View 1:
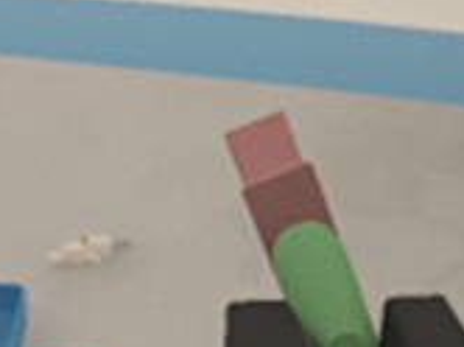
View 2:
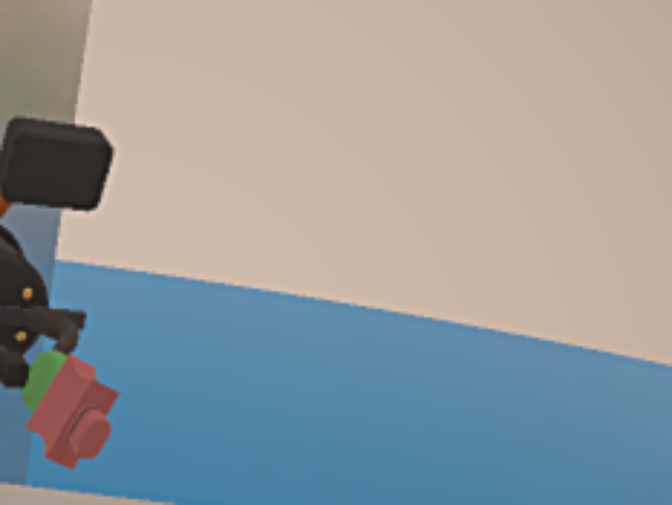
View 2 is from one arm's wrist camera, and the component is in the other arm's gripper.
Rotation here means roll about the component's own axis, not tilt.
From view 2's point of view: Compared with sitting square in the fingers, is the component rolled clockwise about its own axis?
yes
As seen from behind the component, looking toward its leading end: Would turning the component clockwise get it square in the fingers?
yes
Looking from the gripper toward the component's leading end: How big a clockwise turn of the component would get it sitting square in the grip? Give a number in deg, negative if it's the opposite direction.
23
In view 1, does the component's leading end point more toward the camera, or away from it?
away
